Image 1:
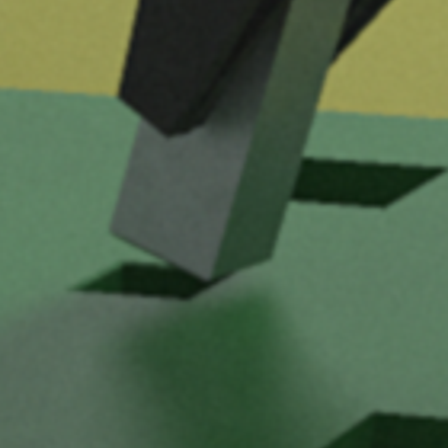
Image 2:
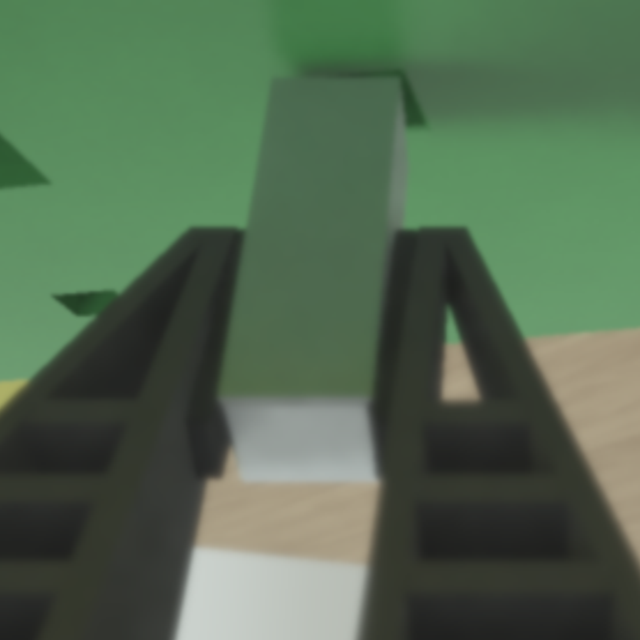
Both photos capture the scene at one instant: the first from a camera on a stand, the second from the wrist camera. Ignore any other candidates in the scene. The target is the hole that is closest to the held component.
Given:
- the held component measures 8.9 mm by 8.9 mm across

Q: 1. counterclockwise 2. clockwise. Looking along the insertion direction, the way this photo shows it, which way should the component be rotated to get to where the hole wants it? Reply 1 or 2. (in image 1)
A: 1
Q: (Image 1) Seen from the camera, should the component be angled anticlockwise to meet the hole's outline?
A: Yes
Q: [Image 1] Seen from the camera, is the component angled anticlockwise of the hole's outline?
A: No
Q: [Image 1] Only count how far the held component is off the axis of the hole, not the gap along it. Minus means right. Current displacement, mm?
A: -2.7 mm
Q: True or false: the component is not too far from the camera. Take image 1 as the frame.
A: True
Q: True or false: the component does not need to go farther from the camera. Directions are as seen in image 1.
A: False
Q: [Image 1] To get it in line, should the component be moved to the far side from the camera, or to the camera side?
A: To the far side from the camera, 1.1 mm.
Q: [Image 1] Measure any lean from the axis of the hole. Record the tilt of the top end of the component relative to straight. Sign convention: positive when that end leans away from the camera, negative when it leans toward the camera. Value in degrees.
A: -8°
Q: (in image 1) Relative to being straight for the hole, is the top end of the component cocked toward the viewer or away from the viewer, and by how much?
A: Toward the viewer, 8°
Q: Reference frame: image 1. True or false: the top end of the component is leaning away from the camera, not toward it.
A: False
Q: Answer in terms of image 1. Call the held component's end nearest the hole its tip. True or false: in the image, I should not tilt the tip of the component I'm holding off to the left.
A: True
